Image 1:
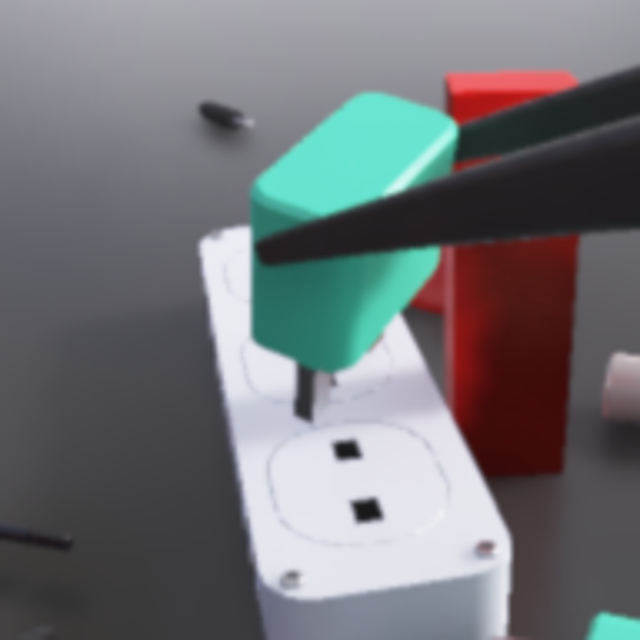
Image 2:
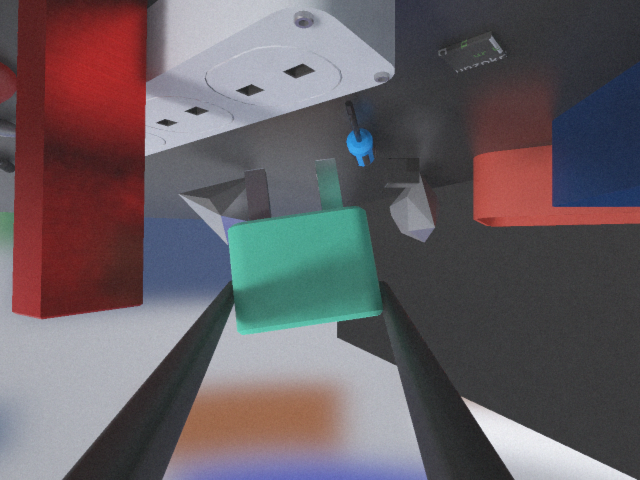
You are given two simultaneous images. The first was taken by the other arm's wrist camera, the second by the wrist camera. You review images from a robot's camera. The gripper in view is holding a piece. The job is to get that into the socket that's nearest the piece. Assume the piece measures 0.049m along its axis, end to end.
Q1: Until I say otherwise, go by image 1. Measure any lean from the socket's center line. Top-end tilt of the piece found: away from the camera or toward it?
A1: The top end is tilted 13.4° toward the camera.
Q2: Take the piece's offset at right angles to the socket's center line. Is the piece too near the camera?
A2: Yes
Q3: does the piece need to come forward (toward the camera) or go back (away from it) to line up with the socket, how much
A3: back, 5 mm
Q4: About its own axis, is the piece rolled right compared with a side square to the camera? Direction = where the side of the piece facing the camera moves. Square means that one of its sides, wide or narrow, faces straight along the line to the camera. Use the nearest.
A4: No
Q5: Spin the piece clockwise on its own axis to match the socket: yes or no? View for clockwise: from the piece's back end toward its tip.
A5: No
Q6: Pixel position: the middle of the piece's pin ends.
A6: (340, 376)
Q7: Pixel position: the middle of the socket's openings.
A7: (356, 479)
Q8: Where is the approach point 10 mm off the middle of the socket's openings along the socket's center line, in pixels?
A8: (354, 437)
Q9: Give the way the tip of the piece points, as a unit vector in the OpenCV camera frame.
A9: [-0.09, 0.64, 0.76]
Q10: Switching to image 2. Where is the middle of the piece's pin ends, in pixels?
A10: (290, 166)
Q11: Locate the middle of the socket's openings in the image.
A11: (273, 81)
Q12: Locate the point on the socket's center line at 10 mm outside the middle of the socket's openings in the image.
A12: (272, 112)
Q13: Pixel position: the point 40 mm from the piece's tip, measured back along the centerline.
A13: (307, 292)
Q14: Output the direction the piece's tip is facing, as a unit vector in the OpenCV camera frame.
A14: [-0.14, -0.97, 0.22]
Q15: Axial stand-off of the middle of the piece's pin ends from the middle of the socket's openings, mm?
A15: 27 mm
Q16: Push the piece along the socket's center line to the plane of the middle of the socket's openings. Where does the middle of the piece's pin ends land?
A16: (290, 80)
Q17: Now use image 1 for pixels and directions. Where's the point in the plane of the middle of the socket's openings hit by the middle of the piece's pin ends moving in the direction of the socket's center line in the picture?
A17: (347, 494)
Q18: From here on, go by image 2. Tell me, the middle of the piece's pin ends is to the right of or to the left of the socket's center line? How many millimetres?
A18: Right, 6 mm
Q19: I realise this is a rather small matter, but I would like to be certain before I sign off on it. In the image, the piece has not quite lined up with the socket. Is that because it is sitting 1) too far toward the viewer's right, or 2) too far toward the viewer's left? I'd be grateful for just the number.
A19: 1
